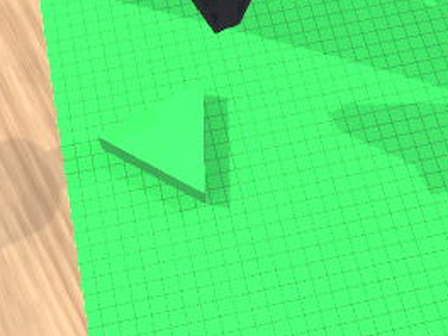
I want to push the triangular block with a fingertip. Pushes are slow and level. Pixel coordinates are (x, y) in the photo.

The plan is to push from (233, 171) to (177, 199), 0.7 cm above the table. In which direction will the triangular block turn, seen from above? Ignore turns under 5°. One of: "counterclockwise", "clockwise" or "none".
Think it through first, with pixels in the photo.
In the photo, it goes mostly left.
The center of mass is at (169, 141).
The push's line passes below the center of mass.
Pushing left, below the center of mass, turns it clockwise.
Answer: clockwise
